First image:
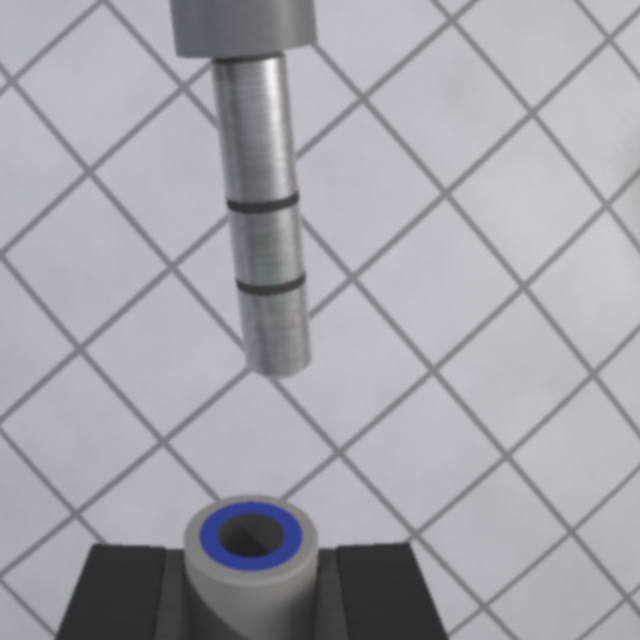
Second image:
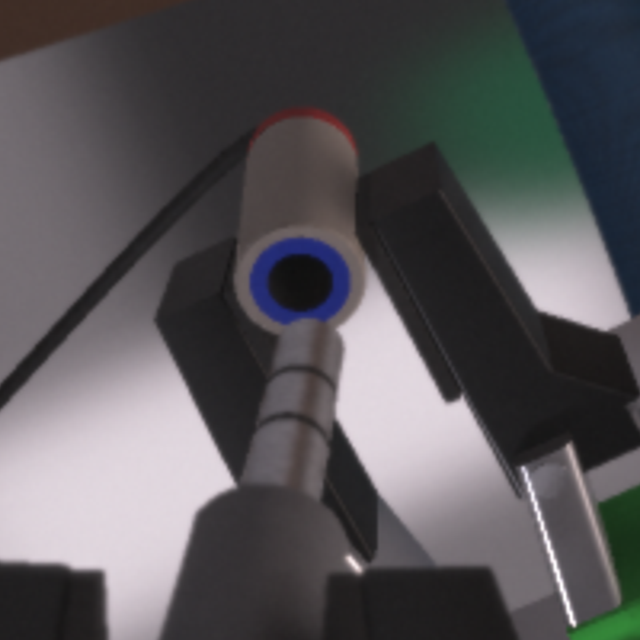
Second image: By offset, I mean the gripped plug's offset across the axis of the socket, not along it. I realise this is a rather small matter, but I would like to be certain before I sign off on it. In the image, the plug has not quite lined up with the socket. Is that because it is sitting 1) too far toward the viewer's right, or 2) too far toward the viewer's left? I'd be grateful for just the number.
1

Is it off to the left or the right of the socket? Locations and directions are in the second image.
right

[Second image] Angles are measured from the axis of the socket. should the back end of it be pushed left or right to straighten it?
right

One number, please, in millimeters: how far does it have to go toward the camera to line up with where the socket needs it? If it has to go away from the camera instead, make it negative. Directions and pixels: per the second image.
-3.7 mm

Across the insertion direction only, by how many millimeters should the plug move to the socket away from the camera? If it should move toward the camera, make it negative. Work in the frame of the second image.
+3.7 mm
